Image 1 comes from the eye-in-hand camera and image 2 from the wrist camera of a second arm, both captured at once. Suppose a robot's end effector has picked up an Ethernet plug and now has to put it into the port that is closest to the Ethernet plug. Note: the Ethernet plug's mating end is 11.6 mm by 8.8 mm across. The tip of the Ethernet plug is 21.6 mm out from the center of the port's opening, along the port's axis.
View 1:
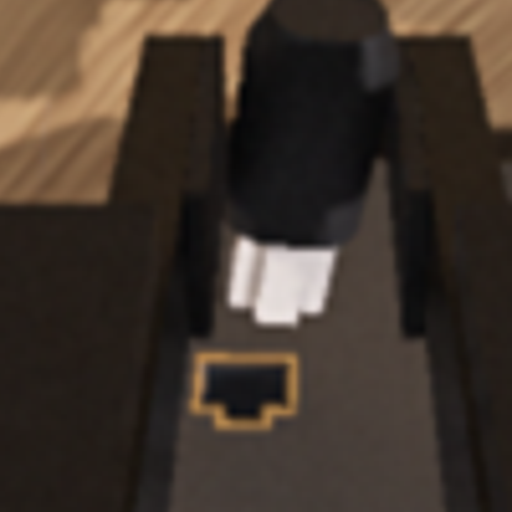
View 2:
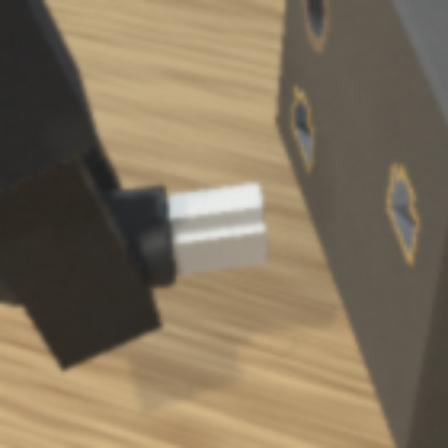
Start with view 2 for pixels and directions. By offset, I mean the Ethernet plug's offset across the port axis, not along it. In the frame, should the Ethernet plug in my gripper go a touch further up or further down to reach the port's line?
down

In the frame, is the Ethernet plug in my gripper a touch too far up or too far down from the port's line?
up

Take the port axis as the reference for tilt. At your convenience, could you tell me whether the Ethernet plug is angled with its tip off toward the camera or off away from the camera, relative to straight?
Toward

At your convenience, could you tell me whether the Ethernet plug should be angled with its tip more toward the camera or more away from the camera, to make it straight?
Away

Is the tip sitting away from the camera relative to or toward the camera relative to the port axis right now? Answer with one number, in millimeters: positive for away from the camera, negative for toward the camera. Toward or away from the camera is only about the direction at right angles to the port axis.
4

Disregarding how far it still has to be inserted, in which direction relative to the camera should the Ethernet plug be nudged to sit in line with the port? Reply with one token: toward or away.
toward

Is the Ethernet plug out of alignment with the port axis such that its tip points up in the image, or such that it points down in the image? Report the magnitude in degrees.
down, 1°

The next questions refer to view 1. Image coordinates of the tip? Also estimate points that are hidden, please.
(275,289)

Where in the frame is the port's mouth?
(245,383)

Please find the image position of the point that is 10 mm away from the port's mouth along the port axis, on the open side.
(242,346)

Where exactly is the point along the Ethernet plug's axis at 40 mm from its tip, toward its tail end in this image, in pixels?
(319,61)

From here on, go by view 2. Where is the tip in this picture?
(263,222)

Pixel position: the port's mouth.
(402,214)

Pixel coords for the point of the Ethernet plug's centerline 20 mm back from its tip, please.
(140,239)

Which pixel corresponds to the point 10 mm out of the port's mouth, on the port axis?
(341,223)

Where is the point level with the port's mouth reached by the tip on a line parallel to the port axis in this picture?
(393,203)

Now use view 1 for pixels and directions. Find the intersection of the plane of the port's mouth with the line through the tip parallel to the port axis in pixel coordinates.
(278,375)

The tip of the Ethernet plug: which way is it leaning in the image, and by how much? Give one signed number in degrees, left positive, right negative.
9°

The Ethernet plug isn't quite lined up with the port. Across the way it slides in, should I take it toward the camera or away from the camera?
toward

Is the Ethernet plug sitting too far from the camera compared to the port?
Yes

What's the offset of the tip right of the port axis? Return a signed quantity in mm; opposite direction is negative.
5

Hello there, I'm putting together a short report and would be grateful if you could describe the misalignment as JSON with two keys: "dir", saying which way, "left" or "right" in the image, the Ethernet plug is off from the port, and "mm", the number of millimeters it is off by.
{"dir": "right", "mm": 5}
